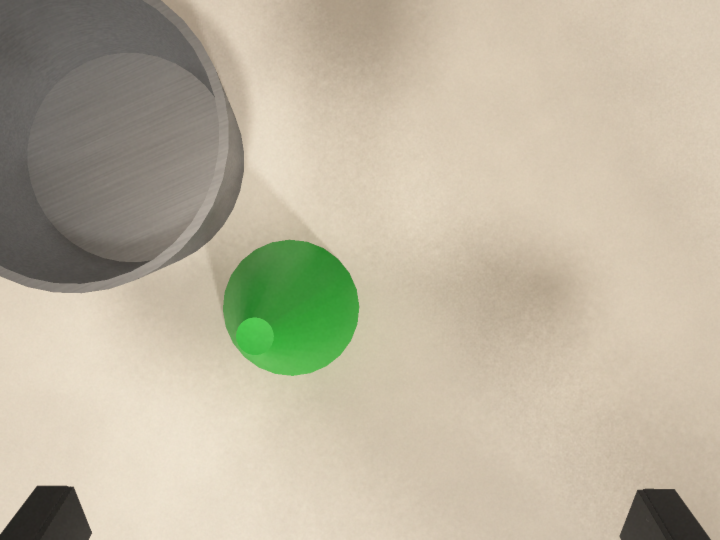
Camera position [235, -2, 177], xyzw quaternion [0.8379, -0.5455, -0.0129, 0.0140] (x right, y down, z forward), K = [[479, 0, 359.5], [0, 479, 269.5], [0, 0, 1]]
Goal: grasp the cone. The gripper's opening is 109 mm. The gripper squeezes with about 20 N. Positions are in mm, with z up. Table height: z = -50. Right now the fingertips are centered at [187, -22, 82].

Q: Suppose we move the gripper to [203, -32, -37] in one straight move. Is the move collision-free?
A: No

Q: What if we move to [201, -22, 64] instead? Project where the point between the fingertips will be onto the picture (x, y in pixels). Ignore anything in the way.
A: [379, 417]

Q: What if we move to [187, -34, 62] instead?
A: [400, 485]

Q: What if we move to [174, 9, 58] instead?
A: [224, 454]
